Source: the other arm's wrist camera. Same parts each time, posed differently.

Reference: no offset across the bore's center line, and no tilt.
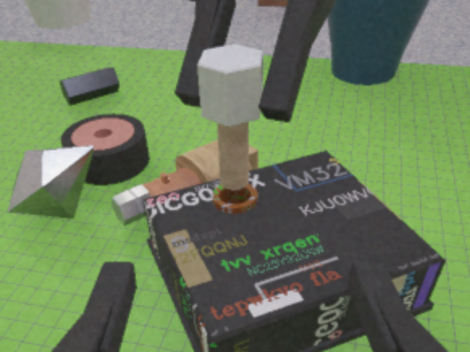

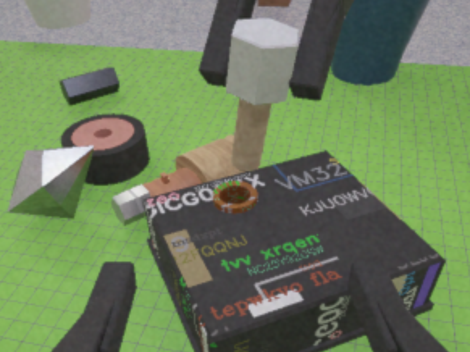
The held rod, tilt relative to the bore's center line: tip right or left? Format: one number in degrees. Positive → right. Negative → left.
-8.0
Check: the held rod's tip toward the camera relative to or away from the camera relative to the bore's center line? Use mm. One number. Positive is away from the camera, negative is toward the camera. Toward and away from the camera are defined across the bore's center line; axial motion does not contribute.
0.3
